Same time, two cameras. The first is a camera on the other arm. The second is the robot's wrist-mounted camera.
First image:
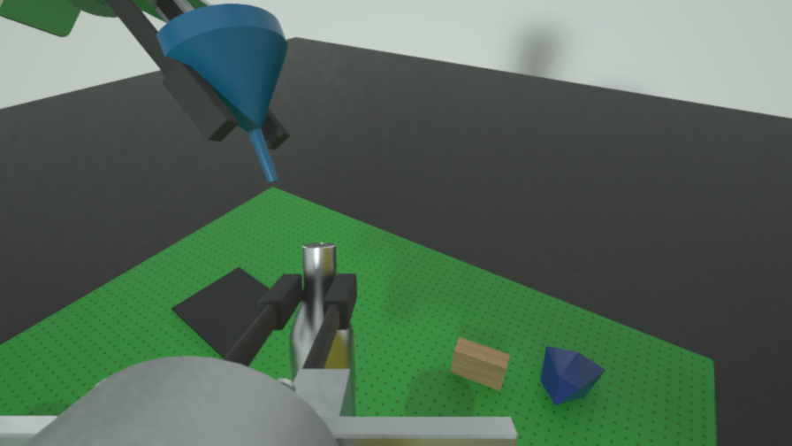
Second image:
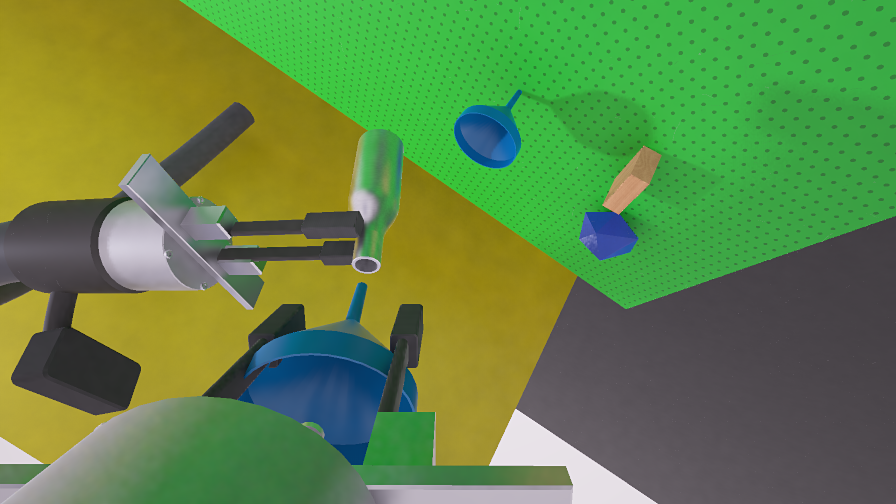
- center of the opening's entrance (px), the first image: (319, 244)
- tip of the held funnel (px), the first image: (273, 181)
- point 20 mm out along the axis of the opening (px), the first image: (318, 203)
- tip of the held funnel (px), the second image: (362, 286)
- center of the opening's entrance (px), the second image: (366, 265)
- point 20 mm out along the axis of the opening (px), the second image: (362, 296)
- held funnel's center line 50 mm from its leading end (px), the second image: (339, 367)
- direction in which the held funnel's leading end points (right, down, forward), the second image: [0.00, -0.54, 0.84]
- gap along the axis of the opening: 31 mm
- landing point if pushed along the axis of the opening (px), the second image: (368, 236)
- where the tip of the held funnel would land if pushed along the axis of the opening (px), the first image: (275, 242)
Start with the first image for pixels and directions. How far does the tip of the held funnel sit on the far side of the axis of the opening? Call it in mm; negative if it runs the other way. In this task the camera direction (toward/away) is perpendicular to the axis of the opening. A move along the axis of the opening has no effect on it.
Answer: 15
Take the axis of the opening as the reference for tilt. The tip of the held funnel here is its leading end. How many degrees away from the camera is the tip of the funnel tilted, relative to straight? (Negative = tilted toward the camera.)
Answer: -8°
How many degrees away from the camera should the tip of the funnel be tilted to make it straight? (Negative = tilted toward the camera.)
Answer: 8°
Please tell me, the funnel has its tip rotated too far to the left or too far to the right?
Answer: Too far to the right.
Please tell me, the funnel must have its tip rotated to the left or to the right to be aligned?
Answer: To the left.
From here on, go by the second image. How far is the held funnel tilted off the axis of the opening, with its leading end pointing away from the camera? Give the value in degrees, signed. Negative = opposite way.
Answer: 19
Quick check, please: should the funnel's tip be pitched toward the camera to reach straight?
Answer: Yes
